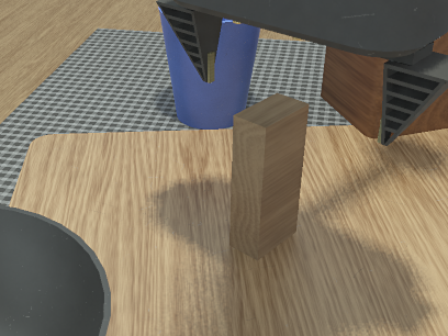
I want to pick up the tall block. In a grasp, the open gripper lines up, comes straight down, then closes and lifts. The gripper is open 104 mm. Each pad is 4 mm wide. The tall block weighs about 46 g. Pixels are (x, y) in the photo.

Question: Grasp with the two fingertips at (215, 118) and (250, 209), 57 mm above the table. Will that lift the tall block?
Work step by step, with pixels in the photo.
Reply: Way in: clear.
The fingers overlap it by 31 mm from their tips.
They meet a corner or a slope.
That's too steep for friction to hold.
Answer: No.
